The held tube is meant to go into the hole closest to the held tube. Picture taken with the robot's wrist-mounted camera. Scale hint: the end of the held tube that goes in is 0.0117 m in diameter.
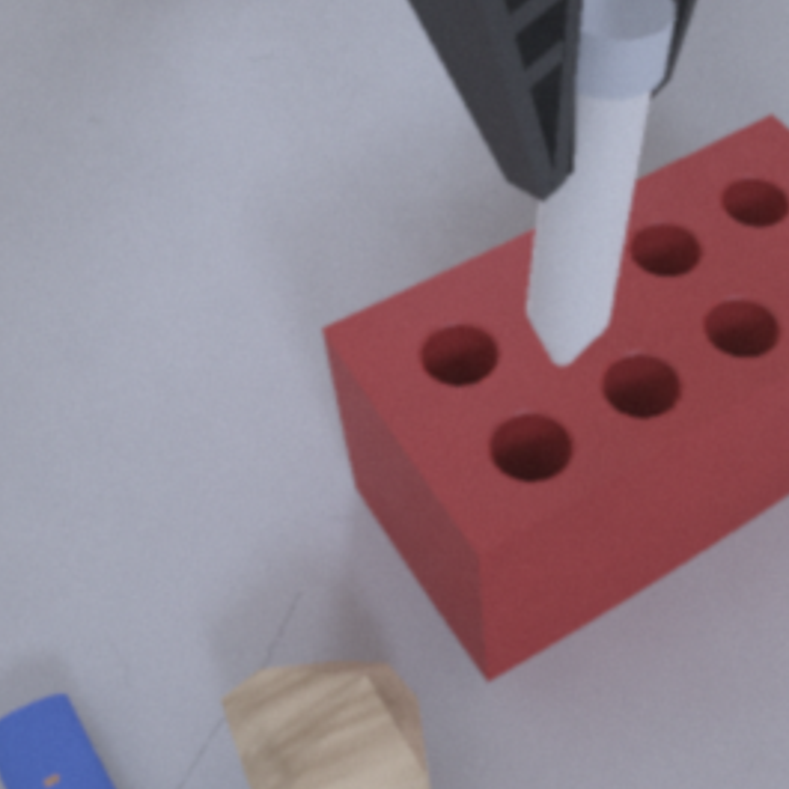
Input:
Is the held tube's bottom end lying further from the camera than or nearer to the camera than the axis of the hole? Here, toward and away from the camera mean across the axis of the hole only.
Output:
Nearer
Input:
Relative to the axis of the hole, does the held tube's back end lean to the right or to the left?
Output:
Right
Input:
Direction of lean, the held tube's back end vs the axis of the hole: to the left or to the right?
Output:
Right
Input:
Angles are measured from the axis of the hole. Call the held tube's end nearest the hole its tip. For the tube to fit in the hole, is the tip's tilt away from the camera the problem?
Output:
No
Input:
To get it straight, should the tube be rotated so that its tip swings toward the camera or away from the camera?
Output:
Away from the camera
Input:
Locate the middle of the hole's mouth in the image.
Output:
(531, 445)
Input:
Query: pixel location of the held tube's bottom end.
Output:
(561, 357)
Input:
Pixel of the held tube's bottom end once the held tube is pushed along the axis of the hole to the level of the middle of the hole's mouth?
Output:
(556, 462)
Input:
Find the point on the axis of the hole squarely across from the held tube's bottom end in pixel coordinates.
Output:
(532, 338)
